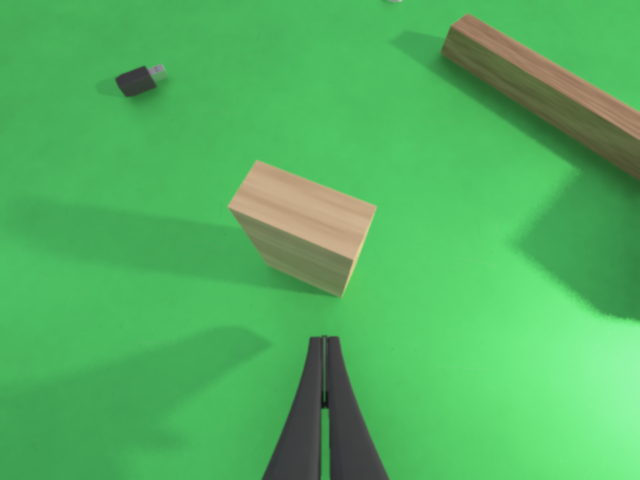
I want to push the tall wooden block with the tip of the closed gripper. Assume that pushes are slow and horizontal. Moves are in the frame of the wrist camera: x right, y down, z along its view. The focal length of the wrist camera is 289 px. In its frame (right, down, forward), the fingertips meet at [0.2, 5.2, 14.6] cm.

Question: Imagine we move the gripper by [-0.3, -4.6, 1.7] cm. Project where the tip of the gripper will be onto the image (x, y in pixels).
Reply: [319, 250]

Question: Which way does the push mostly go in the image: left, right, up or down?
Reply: up

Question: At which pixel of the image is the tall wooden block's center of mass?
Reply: [307, 243]

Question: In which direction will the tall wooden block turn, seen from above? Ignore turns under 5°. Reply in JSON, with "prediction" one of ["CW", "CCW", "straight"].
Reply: {"prediction": "CCW"}
